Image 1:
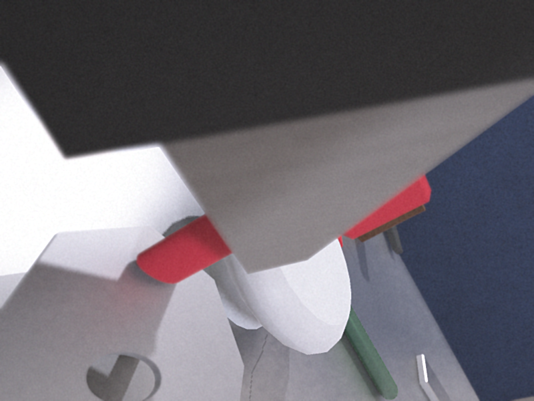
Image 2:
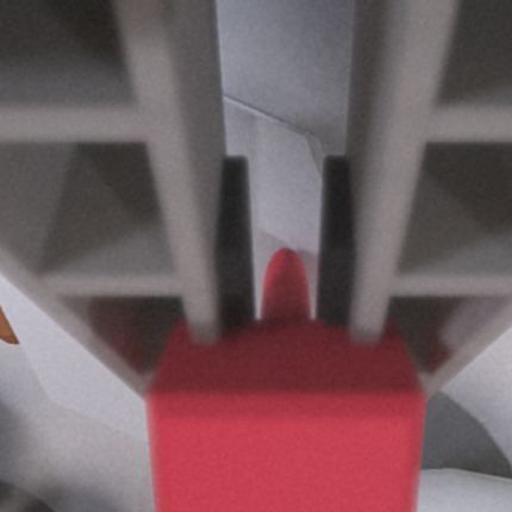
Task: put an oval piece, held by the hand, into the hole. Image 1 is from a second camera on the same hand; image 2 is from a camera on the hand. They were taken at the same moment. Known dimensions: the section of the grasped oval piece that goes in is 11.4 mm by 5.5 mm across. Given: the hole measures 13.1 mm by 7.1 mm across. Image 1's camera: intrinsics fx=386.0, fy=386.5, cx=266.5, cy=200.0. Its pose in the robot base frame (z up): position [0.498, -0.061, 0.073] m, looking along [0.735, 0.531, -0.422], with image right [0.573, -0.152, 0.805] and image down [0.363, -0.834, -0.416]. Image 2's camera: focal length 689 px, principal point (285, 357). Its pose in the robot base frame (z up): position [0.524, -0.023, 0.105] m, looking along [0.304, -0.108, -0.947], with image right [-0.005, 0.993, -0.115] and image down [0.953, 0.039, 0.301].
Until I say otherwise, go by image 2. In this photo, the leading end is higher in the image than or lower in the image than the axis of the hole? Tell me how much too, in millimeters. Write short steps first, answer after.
Leading end at (285, 291), hole at (142, 245)
Gap along the axis ≈ 0.6 mm
Pushed straight in, it lands at (286, 290)
Its miss has a component of 42.6 px toward the bottom of the picture
Scale that way ≈ 8.02 px/mm
Offset = 42.6 / 8.02 = 5.3 mm
Answer: 5.3 mm lower

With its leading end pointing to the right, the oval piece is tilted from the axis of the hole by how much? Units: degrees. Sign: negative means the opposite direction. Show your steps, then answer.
Leading end at (285, 291)
30 mm back along its center line: (285, 399)
If it were straight, that would be at (243, 369)
The difference has a component of 41.4 px to the right
At about 12.08 px/mm, that's 41.4 / 12.08 = 3.4 mm
Its tail end leans asin(3.4 / 30) = 7° that way, so its leading end points to the left
Answer: -7

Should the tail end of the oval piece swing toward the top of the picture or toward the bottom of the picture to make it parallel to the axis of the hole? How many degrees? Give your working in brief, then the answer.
Leading end at (285, 291)
30 mm back along its center line: (285, 399)
If it were straight, that would be at (243, 369)
The difference has a component of 29.4 px toward the bottom of the picture
At about 11.48 px/mm, that's 29.4 / 11.48 = 2.6 mm
Its tail end leans asin(2.6 / 30) = 5° that way, so its leading end points toward the top of the picture
Answer: 5° up

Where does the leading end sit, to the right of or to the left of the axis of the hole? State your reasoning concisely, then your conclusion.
Leading end at (285, 291), hole at (142, 245)
Gap along the axis ≈ 0.6 mm
Pushed straight in, it lands at (286, 290)
Its miss has a component of 142.9 px to the right
Scale that way ≈ 7.93 px/mm
Offset = 142.9 / 7.93 = 18.0 mm
Answer: right

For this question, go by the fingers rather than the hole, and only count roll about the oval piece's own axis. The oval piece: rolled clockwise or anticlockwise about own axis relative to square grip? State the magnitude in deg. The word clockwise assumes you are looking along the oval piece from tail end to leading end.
0°
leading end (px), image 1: (157, 269)
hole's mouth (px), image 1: (127, 377)
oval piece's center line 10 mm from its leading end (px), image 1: (200, 245)
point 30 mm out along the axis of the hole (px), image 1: (299, 318)
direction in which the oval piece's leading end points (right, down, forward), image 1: [-0.83, 0.48, 0.29]
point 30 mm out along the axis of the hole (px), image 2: (29, 298)
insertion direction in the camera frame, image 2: [0.11, -0.30, 0.95]
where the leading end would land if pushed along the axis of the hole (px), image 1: (155, 270)

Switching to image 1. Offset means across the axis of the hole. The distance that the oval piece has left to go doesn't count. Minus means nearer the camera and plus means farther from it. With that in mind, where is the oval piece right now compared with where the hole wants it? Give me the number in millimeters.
+12.6 mm

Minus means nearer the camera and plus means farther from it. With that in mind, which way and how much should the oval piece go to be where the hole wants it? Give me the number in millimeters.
-12.6 mm

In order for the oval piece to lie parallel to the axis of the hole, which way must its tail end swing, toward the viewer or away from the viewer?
toward

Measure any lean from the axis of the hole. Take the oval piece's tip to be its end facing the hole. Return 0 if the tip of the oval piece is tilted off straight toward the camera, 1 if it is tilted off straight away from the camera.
0
